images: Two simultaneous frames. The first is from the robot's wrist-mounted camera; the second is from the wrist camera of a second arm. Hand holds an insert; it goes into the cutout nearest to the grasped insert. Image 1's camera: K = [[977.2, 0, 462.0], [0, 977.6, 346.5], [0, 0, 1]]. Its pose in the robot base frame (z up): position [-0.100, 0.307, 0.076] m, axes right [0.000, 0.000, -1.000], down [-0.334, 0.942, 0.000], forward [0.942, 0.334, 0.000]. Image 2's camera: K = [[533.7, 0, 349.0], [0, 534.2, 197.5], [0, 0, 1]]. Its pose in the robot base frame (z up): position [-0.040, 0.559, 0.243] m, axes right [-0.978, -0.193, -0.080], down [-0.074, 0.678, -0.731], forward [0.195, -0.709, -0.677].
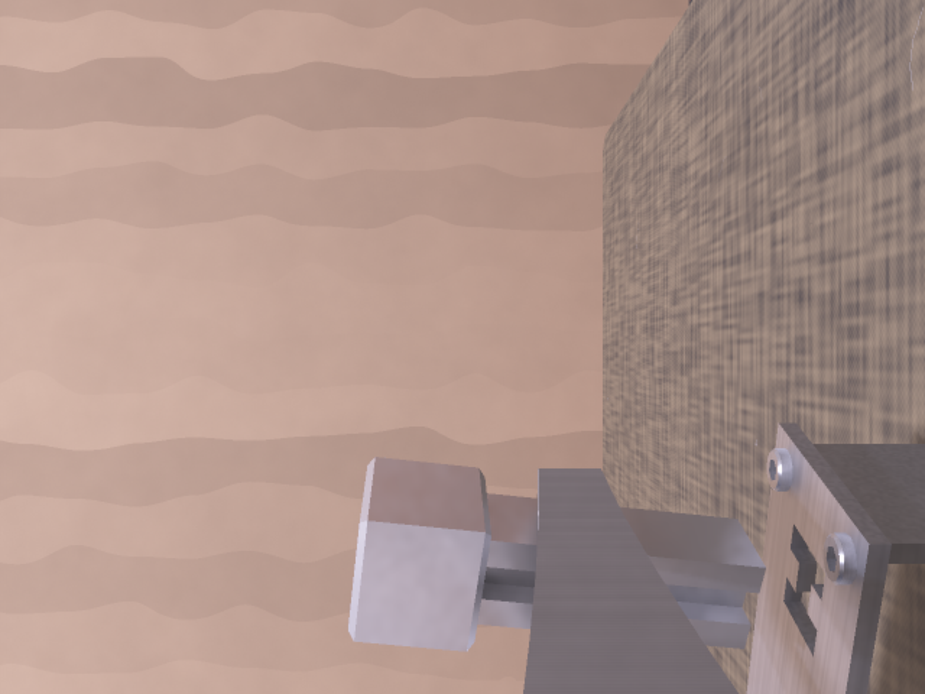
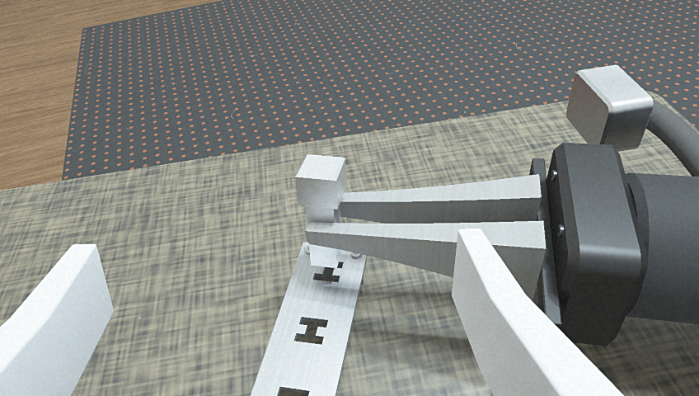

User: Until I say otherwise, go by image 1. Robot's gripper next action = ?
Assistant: Swing the insert's tail end 5° toward the bottom of the picture and 5° to the far side, pivoting on its leading end. Move the insert 1 mm toward the bottom of the picture and 1 mm to the far side. Then slide it straight in.
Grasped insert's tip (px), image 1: [740, 582]
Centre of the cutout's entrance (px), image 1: [803, 588]
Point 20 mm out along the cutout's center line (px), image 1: [666, 588]
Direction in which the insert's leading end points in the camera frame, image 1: [0.99, 0.11, 0.07]
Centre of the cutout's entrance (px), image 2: [328, 270]
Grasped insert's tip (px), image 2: [326, 257]
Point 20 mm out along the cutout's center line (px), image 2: [324, 245]
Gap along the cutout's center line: 9 mm
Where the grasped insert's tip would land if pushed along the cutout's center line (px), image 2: [328, 269]
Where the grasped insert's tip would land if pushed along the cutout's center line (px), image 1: [804, 582]
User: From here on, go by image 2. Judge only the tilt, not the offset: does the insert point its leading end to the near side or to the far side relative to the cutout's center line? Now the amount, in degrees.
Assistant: Near side, 6°
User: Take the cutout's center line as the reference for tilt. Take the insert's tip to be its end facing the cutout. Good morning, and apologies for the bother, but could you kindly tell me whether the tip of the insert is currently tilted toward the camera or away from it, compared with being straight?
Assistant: Toward
